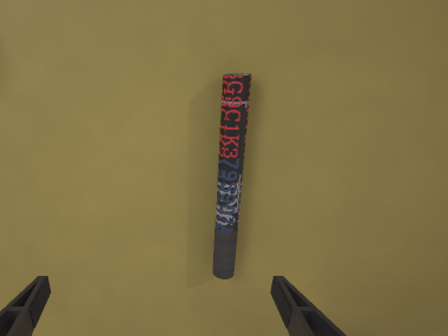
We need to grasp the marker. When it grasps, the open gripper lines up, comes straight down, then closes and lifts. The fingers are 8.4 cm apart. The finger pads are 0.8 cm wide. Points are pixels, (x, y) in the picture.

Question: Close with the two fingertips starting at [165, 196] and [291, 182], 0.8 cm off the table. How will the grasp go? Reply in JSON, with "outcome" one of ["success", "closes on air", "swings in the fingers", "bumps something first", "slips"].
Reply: {"outcome": "success"}
